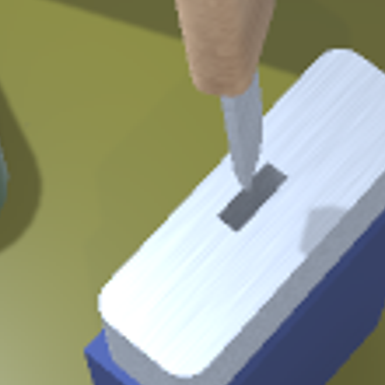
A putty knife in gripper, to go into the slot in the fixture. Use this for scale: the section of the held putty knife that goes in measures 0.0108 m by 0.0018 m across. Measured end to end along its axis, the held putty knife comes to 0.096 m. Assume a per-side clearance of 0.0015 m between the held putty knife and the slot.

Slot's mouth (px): (252, 197)
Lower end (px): (252, 169)
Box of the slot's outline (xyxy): [216, 161, 288, 233]
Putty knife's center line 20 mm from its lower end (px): (242, 101)
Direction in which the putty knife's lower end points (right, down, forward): [0.13, 0.32, 0.94]
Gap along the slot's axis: 17.4 mm
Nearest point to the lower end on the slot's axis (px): (255, 150)
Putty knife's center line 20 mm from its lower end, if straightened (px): (256, 107)
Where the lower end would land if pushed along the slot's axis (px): (249, 215)
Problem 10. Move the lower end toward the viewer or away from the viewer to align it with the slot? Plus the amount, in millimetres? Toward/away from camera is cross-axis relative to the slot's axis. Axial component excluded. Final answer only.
3.4 mm away
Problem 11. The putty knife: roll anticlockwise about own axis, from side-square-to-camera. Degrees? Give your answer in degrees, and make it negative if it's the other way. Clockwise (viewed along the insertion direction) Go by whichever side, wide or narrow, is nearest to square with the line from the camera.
-22
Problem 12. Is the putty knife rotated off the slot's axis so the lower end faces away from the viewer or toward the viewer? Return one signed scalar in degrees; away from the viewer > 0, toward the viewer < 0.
-2
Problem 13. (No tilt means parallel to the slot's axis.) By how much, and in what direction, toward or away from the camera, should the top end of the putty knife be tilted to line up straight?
2° toward the camera
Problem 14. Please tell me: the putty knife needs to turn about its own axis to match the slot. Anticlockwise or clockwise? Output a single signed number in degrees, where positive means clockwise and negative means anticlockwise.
+26
